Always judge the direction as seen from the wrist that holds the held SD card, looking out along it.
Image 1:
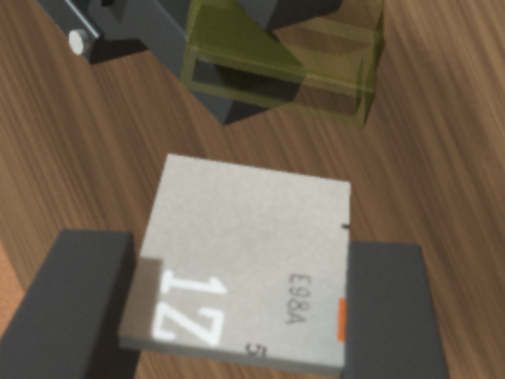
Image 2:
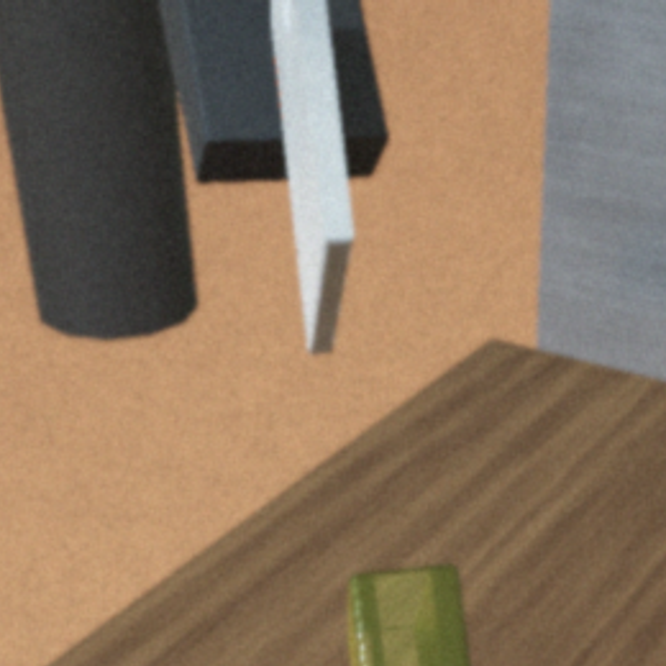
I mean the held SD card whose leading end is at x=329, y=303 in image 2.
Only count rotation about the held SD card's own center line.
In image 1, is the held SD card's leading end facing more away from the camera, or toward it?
away

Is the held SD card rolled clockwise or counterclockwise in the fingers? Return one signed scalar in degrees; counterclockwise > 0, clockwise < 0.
-8
